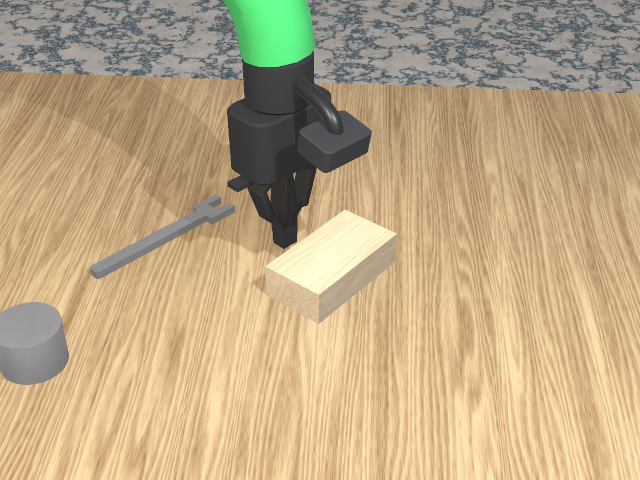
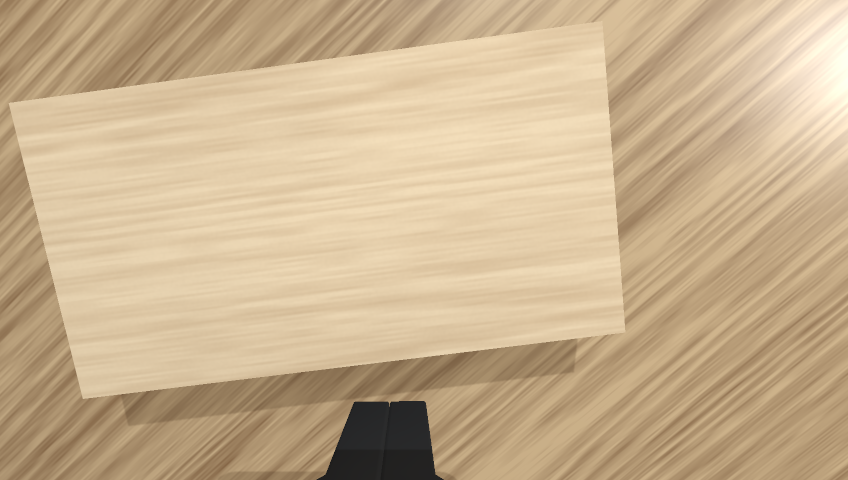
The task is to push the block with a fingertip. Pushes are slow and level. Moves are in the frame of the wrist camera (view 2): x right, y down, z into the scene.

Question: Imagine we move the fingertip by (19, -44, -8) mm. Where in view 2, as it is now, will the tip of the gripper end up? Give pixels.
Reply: (468, 255)

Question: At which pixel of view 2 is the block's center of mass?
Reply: (339, 210)

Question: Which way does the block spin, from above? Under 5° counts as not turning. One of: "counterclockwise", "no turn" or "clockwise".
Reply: counterclockwise

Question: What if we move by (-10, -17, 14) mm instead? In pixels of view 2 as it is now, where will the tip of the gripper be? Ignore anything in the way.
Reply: (358, 350)

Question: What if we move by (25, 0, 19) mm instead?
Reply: (481, 408)
